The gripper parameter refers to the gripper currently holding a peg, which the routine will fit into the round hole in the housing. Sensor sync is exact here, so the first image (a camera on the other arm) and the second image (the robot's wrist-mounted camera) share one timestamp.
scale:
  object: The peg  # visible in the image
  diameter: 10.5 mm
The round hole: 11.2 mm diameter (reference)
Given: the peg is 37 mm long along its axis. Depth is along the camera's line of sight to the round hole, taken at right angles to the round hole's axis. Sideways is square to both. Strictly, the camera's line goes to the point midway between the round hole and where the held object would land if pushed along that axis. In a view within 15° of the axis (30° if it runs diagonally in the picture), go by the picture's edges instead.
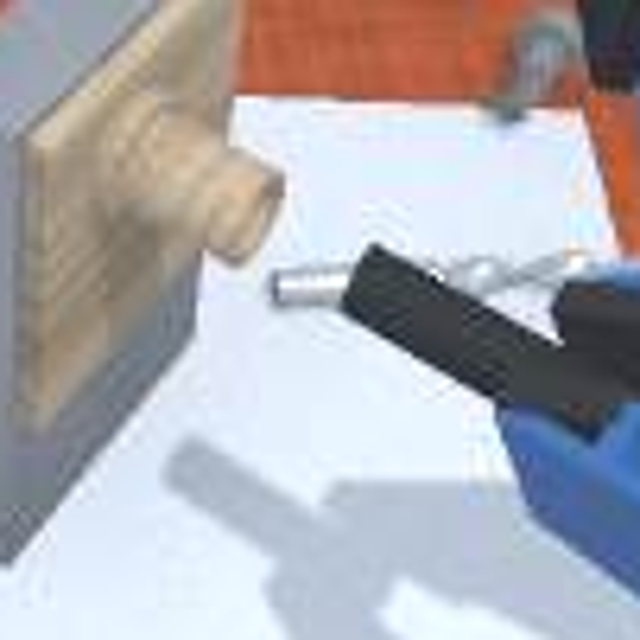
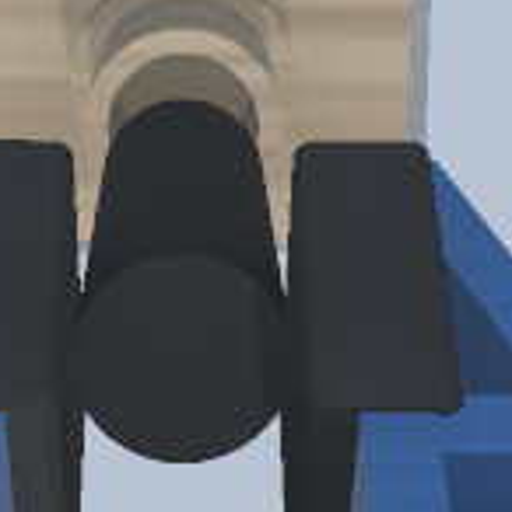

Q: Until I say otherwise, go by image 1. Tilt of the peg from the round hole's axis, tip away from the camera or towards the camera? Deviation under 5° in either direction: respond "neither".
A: neither

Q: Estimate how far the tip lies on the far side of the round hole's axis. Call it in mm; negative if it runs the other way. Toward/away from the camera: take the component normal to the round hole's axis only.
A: 0.1

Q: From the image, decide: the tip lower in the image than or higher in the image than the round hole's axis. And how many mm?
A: Lower, 0.1 mm
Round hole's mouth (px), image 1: (258, 220)
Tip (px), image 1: (359, 279)
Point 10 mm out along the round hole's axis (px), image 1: (320, 256)
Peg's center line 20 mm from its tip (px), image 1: (492, 354)
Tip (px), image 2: (183, 176)
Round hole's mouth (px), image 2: (183, 127)
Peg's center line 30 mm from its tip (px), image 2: (182, 317)
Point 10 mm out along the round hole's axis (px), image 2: (183, 157)
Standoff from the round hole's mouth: 16.2 mm
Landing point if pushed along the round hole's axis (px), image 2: (183, 125)
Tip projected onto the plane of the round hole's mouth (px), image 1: (258, 221)
